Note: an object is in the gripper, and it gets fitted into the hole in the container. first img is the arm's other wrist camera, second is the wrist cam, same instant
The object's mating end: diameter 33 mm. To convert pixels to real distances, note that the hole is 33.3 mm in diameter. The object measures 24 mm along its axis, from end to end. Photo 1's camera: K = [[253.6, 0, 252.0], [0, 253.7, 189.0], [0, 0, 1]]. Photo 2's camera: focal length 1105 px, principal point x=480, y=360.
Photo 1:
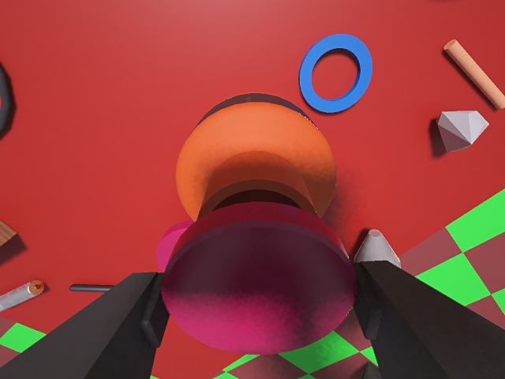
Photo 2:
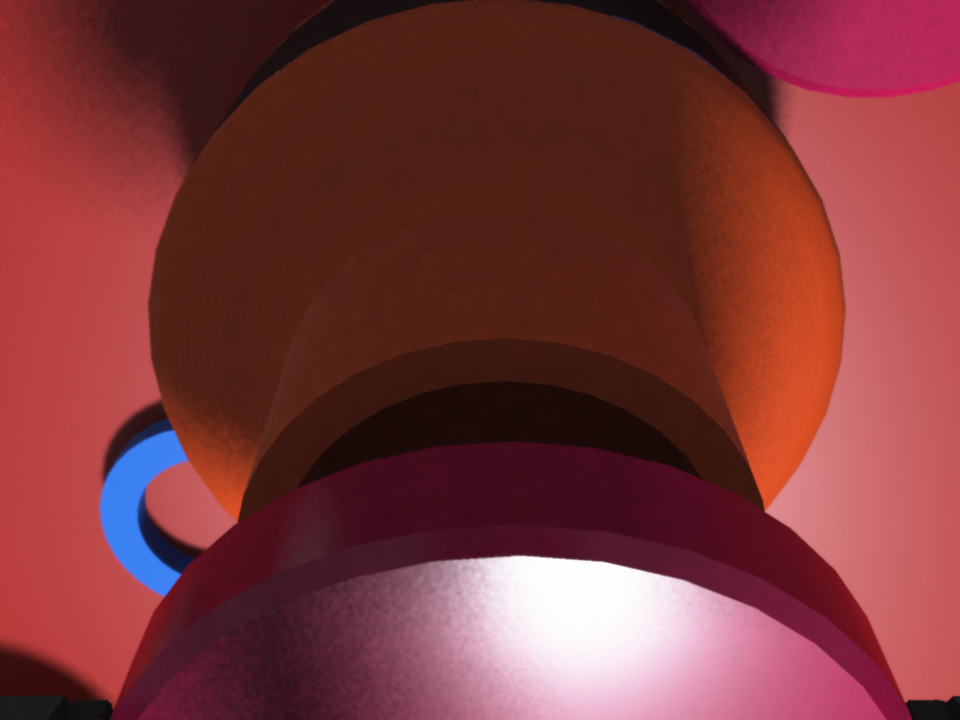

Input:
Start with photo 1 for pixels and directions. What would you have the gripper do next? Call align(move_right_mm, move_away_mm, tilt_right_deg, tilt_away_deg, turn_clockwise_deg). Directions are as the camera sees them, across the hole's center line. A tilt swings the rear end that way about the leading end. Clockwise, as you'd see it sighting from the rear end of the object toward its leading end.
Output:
align(0.1, 0.0, 0, 0, 0)
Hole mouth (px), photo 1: x=257, y=234
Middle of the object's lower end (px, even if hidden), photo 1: x=257, y=237
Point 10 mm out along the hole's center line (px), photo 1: x=258, y=256
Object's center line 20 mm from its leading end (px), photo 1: x=258, y=290
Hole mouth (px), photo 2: x=501, y=573
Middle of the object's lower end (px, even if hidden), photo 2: x=502, y=587
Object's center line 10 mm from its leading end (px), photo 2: x=505, y=688
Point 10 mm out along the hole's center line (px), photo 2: x=503, y=671
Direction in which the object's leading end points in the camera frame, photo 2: [0.00, -0.49, 0.87]
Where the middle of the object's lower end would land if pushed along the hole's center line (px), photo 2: x=502, y=573
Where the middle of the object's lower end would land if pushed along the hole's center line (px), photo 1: x=257, y=234
